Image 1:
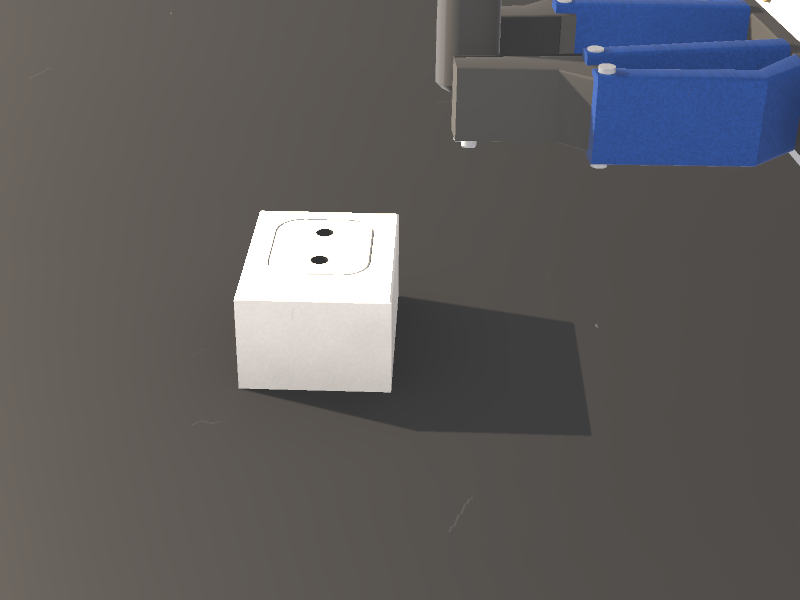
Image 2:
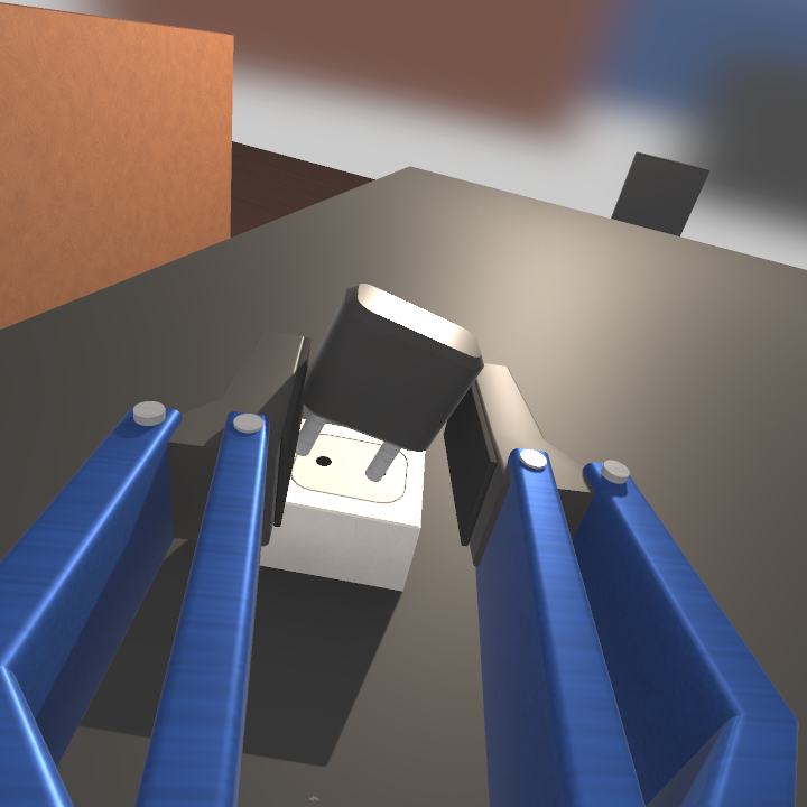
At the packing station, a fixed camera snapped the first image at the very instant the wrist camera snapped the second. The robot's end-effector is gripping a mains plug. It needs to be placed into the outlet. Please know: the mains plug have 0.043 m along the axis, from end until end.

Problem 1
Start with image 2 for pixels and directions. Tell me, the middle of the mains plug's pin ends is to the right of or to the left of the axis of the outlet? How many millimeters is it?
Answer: Left, 4.1 mm
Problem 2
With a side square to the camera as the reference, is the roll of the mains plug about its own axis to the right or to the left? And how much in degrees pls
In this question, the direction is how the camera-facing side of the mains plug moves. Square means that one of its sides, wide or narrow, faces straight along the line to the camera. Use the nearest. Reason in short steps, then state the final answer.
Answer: Across its leading end, its midline runs from [291, 447] to [379, 479]
Square to the camera, that would run from [295, 440] to [378, 487]
So it's rolled about 16° to the right
Answer: Right, 16°
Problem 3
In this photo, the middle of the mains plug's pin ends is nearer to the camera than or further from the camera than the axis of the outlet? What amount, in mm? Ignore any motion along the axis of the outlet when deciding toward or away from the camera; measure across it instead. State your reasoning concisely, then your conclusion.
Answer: Image 2: leading end at [336, 464], outlet at [351, 466]
Image 1: leading end at [464, 144], outlet at [322, 245]
Let g be the gap along the axis, d the offset away from image 2's camera, and s the offset to the right in image 2
s ≈ -4.1 mm
In image 2 it looks 0.0 mm out along the axis: 0.77 g + 0.64 d + 0.01 s = 0.0
In image 1 it looks 42.2 mm across the axis (right is positive): -1.0 d + 0.04 s = 42.2
Solving: g = 35.3 mm, d = -42.4 mm
Answer: Nearer, 42.4 mm
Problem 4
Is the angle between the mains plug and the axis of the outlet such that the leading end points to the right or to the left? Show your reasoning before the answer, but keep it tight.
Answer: Leading end at [336, 464]
30 mm back along its center line: [392, 369]
If it were straight, that would be at [353, 356]
The difference has a component of 40.0 px to the right
At about 4.66 px/mm, that's 40.0 / 4.66 = 8.6 mm
Its back end leans asin(8.6 / 30) = 17° that way, so its leading end points to the left
Answer: Left
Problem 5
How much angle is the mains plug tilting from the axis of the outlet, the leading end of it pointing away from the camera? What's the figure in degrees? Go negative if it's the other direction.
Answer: 1
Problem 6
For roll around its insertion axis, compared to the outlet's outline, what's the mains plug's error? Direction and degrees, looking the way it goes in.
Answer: Counterclockwise 6°
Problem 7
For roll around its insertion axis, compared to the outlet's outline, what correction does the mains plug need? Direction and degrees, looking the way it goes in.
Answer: Clockwise 6°
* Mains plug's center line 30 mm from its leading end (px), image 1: [467, 40]
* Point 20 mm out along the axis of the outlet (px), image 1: [320, 186]
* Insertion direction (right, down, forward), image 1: [-0.01, 0.88, 0.48]
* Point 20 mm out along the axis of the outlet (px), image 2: [359, 418]
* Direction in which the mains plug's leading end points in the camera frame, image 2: [-0.46, 0.73, 0.50]
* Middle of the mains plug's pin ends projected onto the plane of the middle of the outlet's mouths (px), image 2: [321, 561]
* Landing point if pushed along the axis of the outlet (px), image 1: [460, 251]
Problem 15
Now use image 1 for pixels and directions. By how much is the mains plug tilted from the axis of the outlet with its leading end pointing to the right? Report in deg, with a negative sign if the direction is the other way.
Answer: -1
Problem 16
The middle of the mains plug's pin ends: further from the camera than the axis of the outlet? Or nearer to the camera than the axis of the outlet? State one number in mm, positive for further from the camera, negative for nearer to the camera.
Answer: -3.5
